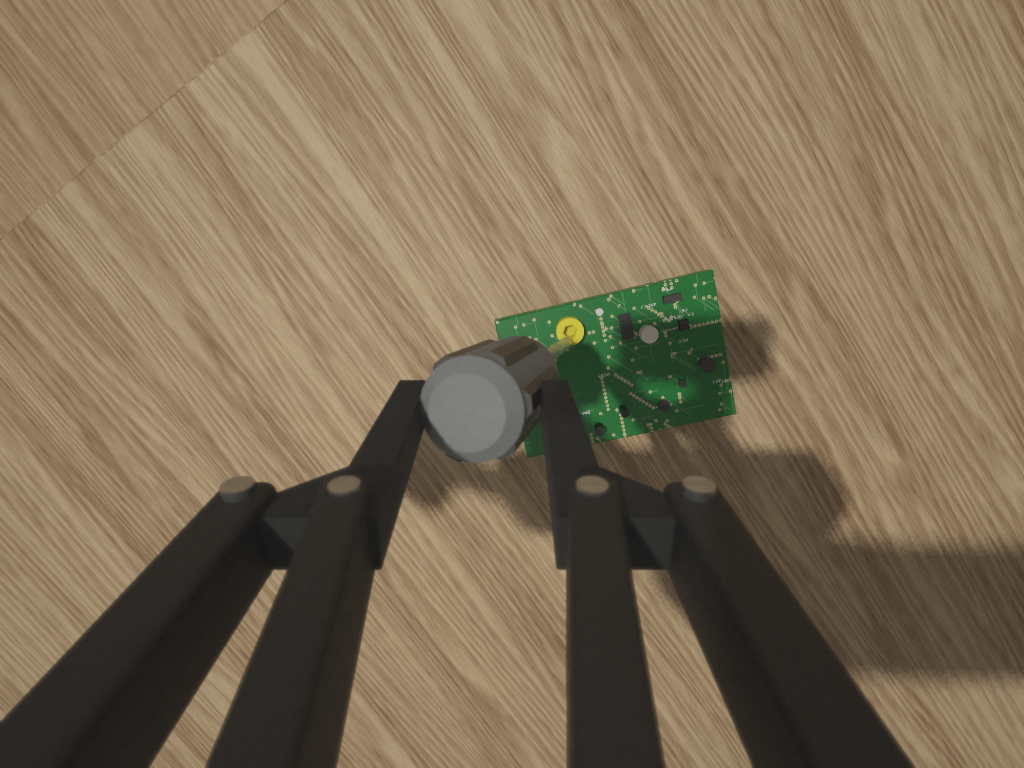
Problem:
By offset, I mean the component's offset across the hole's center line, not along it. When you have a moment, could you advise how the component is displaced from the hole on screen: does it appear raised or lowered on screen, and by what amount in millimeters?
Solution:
Lowered, 3.9 mm
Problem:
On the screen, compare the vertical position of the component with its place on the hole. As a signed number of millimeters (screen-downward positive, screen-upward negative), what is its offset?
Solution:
+3.9 mm
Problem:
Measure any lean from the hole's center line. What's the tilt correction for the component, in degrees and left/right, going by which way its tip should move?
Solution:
11° left
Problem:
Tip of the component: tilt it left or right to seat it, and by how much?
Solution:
Left by 11°
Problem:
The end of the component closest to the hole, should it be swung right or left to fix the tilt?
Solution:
It should be swung left.
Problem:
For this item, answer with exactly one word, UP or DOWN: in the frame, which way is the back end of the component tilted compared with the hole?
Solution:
UP
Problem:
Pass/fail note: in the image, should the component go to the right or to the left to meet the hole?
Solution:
To the right
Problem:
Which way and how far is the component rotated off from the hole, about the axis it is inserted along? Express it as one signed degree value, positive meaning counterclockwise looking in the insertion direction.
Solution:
-14°
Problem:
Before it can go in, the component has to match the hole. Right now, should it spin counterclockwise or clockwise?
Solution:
counterclockwise
